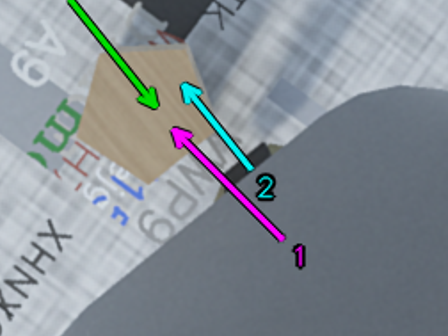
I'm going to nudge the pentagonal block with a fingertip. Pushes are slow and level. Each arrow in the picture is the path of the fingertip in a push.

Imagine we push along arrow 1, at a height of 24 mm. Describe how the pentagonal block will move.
It slides along with almost no turn.
